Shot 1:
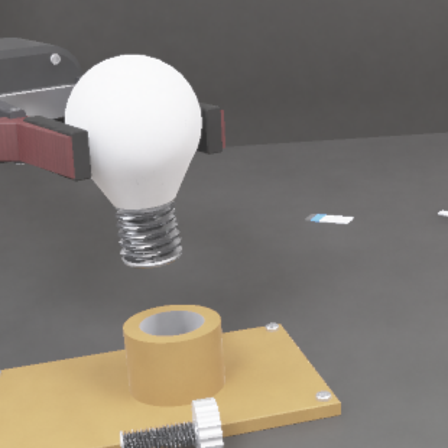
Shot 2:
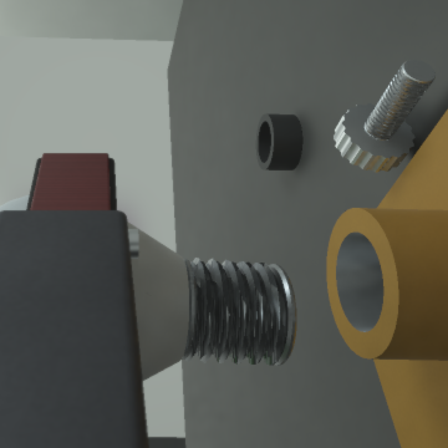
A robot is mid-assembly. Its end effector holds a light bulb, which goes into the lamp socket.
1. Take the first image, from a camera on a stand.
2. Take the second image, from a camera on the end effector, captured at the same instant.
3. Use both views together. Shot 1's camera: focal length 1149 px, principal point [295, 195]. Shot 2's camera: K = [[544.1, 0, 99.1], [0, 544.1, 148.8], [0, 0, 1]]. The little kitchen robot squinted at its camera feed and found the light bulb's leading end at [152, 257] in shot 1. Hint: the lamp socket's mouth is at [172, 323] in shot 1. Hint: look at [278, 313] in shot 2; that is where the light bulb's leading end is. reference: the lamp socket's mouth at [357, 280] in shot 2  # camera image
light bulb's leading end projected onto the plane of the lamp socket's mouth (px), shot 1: [157, 314]
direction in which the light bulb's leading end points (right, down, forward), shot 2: [1.00, 0.07, 0.04]
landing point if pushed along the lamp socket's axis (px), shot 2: [377, 315]
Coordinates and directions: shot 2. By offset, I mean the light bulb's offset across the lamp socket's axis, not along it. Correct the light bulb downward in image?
No
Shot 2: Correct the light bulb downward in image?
No
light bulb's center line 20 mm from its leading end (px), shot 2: [201, 308]
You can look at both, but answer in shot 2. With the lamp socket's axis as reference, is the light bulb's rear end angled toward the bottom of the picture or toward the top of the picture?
up
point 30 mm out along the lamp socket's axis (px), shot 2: [250, 278]
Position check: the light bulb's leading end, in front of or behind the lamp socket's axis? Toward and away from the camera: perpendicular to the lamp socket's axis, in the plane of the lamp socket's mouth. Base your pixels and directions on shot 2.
in front
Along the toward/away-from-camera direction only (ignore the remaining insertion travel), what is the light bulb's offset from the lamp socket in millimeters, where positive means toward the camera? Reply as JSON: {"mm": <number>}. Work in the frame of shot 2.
{"mm": 9}
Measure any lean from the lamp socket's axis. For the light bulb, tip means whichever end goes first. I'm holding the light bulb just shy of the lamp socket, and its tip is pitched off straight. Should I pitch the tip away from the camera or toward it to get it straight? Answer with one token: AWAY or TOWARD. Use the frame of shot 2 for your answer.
TOWARD
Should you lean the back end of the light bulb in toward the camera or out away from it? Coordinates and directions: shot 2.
away
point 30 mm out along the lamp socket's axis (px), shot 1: [165, 255]
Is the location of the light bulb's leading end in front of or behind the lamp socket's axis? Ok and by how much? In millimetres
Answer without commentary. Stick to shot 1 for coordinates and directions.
behind, 11 mm
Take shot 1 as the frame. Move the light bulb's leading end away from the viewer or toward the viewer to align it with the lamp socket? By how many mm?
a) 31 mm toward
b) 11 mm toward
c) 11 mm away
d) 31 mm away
b
